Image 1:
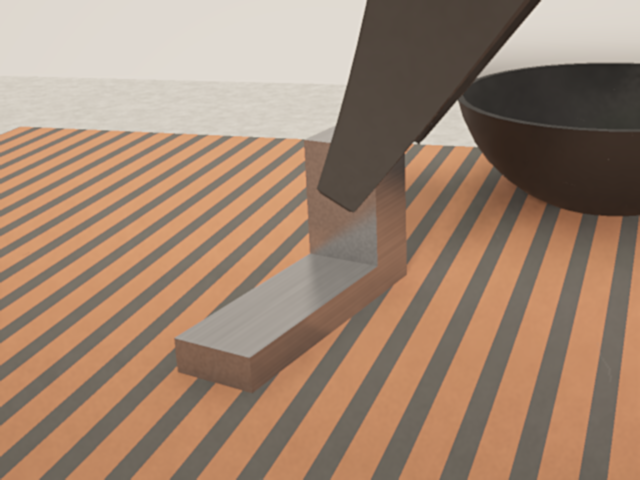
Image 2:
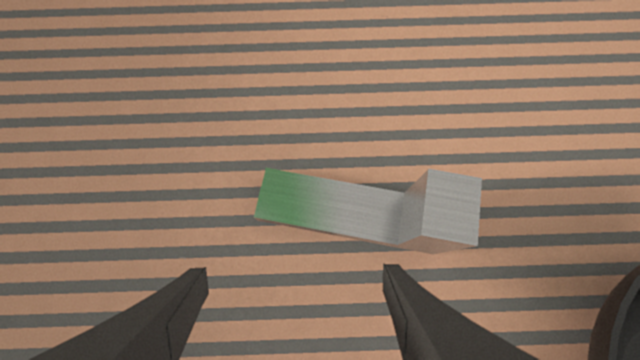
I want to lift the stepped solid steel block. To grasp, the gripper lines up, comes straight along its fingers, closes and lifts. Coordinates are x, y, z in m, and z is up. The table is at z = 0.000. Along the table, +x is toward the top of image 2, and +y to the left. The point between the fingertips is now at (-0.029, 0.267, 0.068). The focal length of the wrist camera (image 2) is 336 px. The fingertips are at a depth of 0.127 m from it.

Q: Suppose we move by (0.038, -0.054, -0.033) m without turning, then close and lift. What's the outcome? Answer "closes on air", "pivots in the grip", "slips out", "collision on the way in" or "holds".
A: holds

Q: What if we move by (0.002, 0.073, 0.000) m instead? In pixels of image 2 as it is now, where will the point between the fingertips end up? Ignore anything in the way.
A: (104, 271)

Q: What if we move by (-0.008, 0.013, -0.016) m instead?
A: (266, 297)
